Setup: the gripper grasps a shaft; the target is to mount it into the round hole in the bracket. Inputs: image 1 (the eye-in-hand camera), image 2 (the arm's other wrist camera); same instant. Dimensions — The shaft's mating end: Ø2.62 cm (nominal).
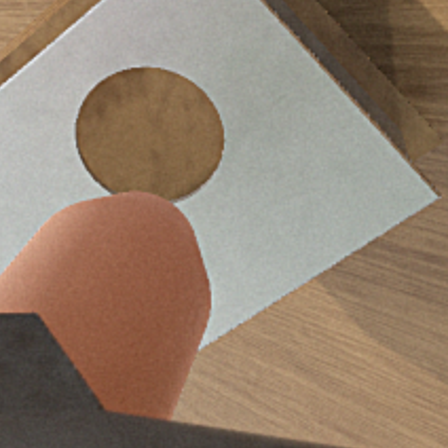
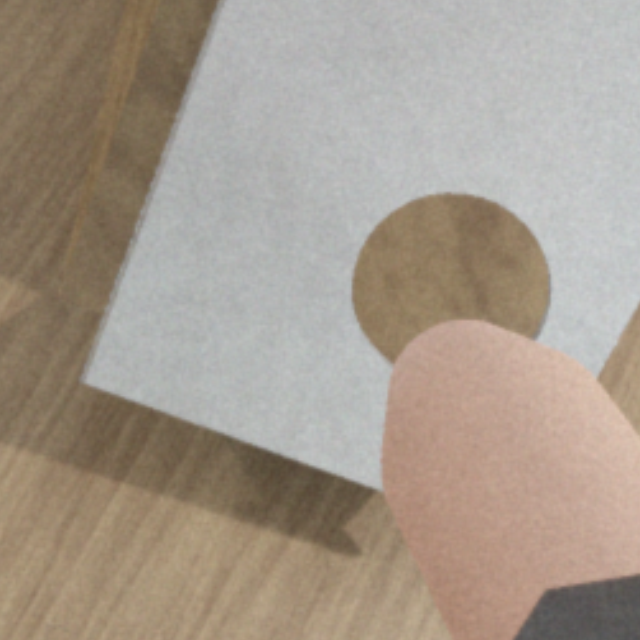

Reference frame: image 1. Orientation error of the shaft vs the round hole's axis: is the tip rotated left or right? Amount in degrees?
Right, 6 degrees
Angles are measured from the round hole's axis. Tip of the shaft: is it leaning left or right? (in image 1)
Right.
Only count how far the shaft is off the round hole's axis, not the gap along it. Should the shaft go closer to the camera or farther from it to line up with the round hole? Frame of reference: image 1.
Closer
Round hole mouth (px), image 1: (148, 137)
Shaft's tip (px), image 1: (141, 243)
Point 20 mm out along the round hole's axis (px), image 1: (132, 178)
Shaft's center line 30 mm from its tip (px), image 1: (86, 335)
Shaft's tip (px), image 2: (461, 390)
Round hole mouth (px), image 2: (453, 294)
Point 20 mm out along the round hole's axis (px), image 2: (481, 363)
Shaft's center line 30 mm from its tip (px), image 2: (545, 529)
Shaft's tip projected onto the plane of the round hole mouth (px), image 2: (416, 269)
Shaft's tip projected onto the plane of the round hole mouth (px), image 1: (166, 164)
